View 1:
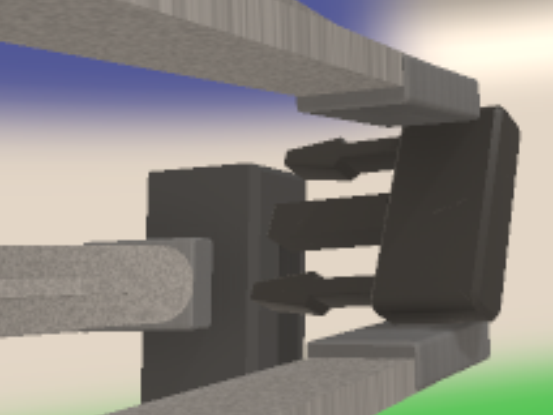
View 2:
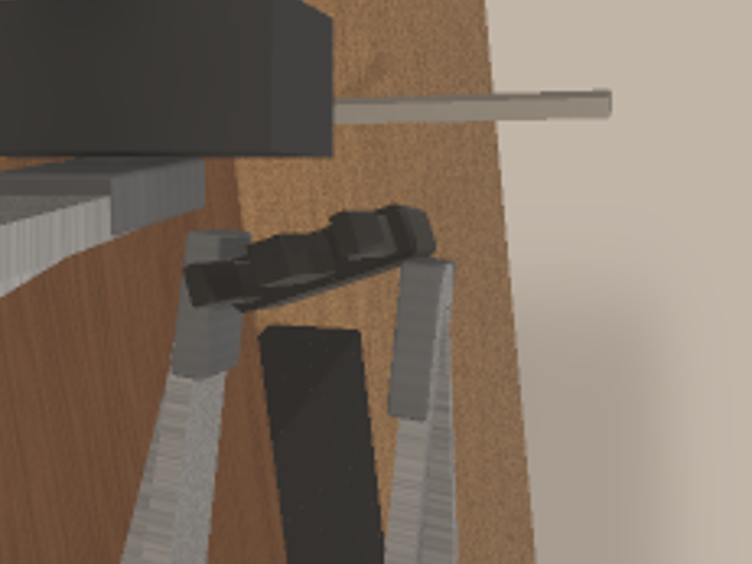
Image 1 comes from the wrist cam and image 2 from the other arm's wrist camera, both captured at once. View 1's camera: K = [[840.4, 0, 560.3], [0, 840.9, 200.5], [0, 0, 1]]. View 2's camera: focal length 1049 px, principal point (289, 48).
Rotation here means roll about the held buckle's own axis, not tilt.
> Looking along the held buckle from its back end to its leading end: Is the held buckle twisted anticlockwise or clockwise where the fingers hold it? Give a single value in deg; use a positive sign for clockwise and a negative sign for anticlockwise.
25

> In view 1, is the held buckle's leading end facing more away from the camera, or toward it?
away
